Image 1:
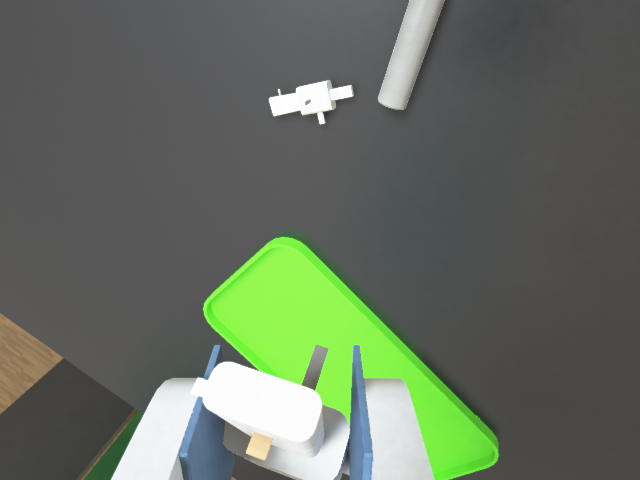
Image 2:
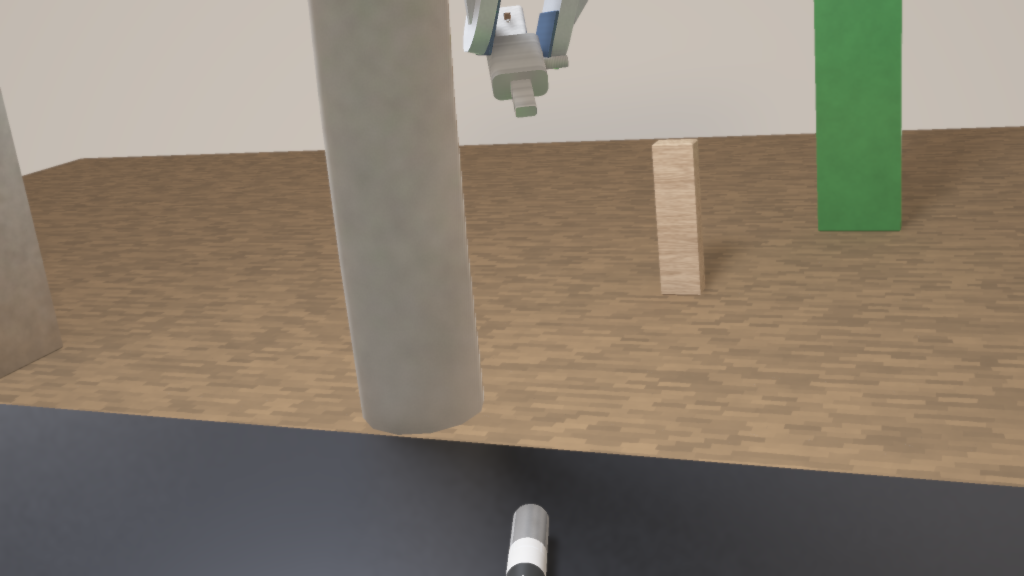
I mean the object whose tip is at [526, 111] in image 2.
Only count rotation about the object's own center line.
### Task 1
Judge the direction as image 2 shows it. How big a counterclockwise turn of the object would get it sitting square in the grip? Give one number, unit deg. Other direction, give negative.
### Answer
-19
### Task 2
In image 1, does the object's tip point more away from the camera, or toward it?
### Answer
Away
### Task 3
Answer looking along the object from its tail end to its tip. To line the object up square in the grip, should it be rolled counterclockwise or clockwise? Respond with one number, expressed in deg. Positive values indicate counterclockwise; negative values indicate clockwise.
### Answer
19
